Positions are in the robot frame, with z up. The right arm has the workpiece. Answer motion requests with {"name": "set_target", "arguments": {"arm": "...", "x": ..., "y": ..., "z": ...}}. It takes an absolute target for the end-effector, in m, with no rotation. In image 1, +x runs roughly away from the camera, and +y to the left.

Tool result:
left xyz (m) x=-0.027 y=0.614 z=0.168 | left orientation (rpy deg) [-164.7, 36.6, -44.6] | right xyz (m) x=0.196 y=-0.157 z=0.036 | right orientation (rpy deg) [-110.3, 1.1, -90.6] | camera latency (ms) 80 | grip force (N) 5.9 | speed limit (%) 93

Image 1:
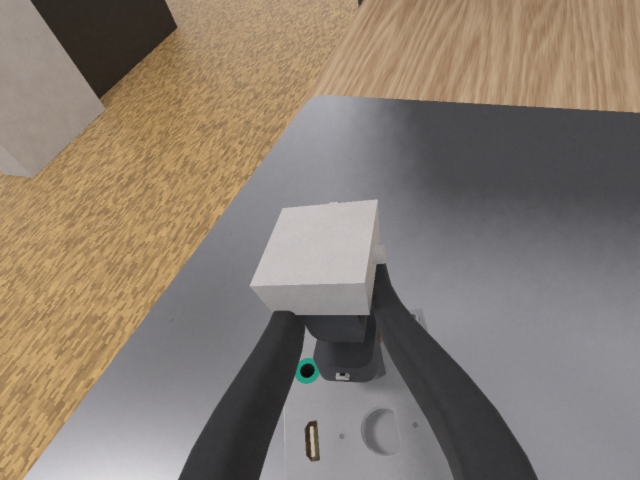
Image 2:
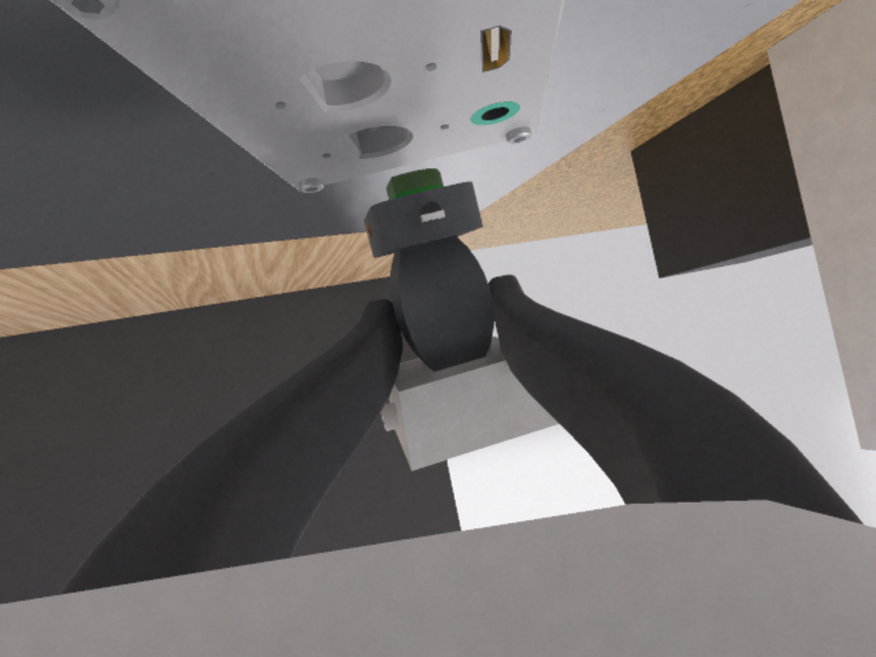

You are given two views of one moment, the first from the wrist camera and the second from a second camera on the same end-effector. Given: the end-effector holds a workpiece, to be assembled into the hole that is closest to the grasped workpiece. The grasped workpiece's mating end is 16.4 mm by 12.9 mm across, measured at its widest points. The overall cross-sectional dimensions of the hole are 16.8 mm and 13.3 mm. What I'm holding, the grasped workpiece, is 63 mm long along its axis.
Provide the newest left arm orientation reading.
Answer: [-164.7, 36.6, -44.6]
